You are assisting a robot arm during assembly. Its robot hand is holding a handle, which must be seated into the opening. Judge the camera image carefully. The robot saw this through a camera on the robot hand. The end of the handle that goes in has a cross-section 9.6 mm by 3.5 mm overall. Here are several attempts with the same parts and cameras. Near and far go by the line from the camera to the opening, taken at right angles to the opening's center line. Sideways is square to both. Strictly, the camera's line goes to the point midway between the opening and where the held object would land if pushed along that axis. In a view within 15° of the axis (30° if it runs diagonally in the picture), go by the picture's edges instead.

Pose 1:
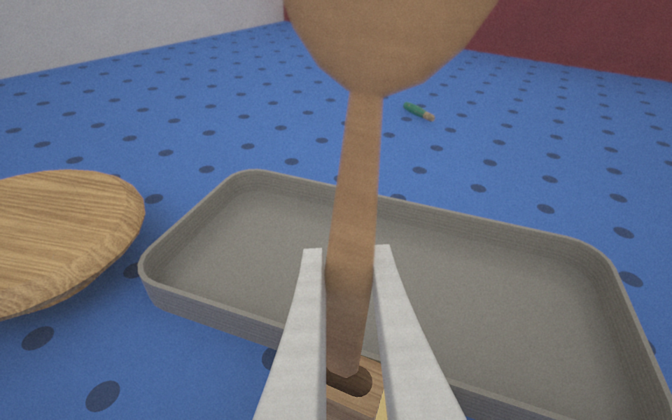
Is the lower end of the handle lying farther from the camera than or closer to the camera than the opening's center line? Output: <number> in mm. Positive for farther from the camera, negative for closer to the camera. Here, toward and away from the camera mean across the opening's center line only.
-0.7
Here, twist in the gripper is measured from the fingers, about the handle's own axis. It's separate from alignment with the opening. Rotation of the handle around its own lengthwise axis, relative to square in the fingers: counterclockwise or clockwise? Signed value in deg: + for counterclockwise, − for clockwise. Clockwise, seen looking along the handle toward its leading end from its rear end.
-23.2
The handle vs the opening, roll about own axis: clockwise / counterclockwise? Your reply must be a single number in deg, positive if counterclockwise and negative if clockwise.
0.0

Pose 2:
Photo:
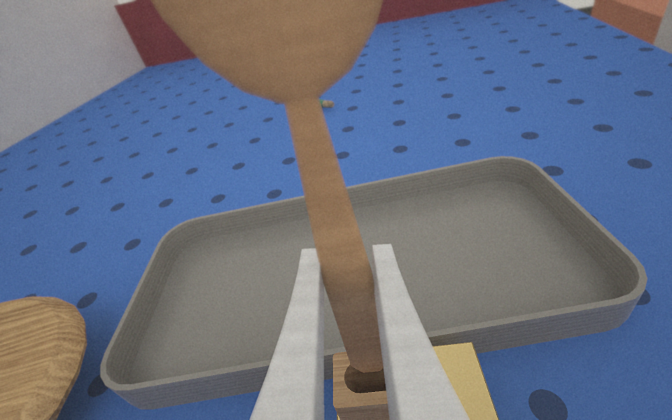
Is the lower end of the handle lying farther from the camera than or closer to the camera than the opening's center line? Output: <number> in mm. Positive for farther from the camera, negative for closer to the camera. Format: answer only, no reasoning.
1.8
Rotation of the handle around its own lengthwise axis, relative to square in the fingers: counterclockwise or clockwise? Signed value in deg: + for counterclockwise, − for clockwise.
-0.4
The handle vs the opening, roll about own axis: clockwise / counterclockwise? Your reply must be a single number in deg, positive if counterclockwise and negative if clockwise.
0.0

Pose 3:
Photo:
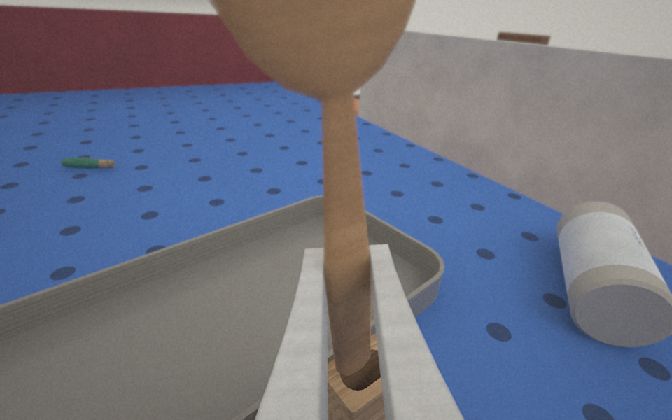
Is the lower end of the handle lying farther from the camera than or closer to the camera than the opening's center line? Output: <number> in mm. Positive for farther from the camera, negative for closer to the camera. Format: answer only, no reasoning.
-1.0
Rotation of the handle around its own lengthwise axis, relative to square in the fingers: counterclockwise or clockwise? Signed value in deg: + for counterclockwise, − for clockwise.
27.5
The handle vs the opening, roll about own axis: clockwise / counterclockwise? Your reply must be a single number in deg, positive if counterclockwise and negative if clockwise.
-8.8

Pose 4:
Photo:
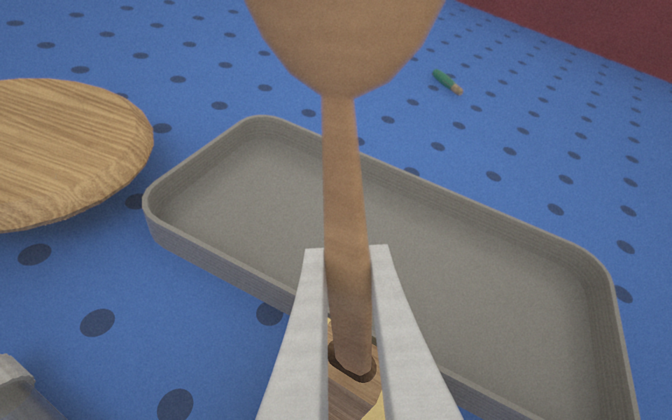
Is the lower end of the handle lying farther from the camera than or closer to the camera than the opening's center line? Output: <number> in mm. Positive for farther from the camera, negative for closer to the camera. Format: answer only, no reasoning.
-1.9
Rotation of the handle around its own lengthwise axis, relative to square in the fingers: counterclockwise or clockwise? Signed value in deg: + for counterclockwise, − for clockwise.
-28.7
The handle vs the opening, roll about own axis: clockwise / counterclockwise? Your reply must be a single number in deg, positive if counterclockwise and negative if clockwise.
0.3

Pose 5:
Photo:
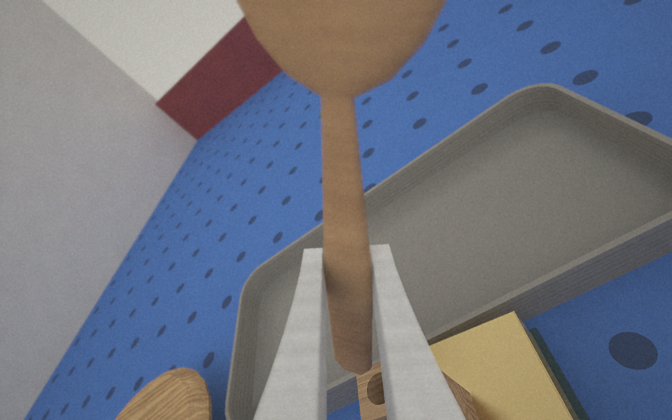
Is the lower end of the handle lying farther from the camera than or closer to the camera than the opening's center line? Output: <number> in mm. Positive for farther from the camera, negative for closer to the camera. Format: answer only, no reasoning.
2.2
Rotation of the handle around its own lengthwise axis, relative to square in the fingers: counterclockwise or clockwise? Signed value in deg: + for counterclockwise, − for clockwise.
-21.9
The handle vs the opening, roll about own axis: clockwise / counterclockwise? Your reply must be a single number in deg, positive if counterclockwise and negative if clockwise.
-24.3

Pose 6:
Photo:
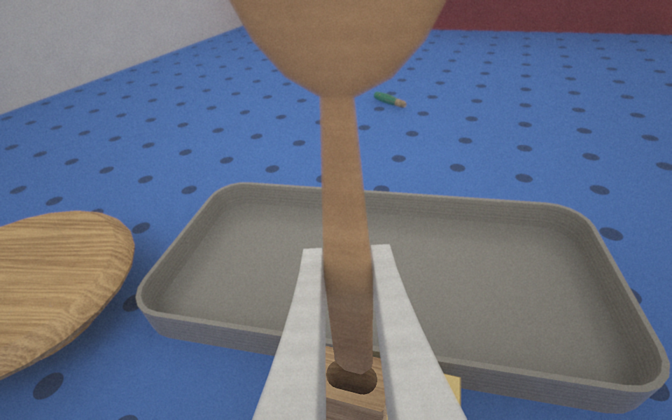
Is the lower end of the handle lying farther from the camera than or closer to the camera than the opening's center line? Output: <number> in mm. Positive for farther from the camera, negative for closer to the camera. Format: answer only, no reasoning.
-2.0
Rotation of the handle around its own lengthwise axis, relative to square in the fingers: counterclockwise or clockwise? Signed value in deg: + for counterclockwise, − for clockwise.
-16.5
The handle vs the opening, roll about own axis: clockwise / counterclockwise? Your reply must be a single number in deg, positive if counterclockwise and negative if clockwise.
0.0

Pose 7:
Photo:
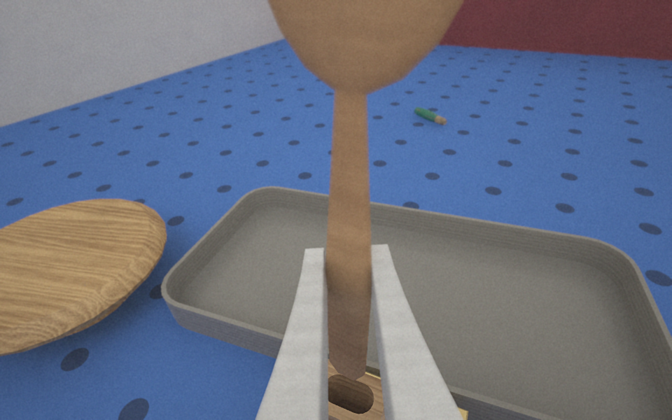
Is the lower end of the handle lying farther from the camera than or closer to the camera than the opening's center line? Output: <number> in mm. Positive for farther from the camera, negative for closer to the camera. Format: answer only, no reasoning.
-0.1
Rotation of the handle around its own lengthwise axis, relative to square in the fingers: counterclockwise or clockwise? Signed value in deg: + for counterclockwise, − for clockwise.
-29.5
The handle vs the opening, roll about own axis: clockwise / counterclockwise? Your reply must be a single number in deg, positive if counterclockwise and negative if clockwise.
-5.1
